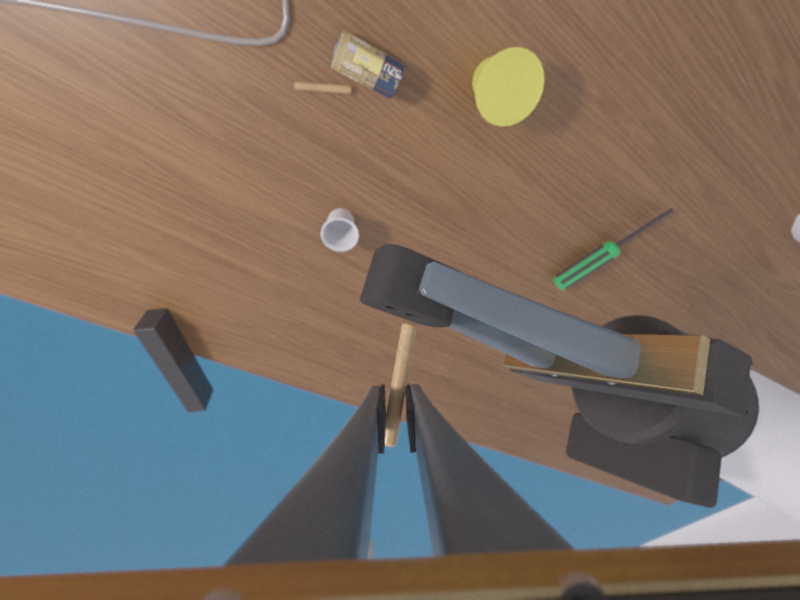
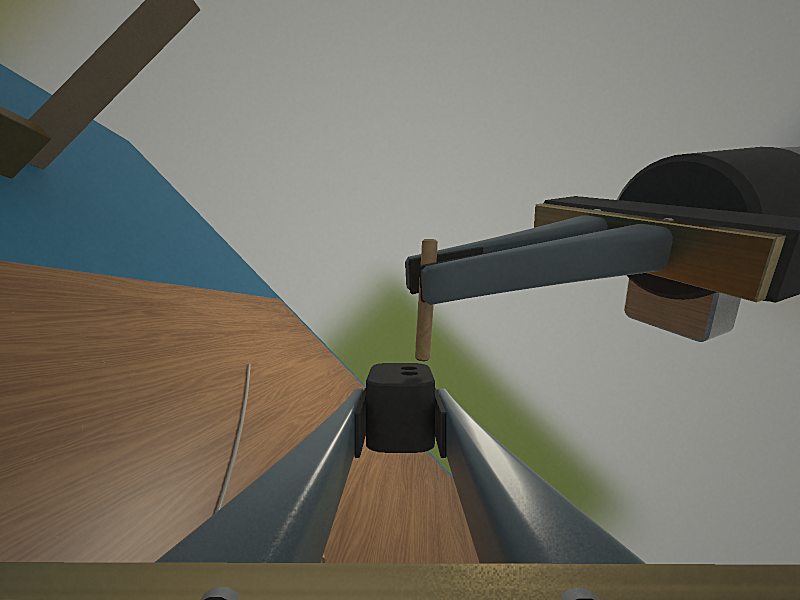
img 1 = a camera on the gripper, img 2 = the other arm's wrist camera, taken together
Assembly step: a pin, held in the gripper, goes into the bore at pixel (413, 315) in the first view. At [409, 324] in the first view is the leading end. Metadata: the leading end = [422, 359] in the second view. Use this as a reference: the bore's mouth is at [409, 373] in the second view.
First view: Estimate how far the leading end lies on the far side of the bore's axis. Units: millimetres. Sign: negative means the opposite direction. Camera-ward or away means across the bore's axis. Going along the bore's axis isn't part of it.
-5

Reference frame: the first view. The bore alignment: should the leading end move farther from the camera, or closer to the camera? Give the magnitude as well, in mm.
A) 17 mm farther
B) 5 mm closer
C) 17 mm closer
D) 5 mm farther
D

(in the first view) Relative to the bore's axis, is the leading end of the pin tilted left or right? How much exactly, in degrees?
5.4° left
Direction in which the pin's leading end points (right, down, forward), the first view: [0.18, -0.96, 0.22]
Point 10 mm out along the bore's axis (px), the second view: [409, 346]
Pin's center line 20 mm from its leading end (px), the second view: [425, 306]
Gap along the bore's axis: 4 mm
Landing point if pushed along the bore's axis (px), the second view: [422, 371]
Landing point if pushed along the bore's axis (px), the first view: [412, 313]
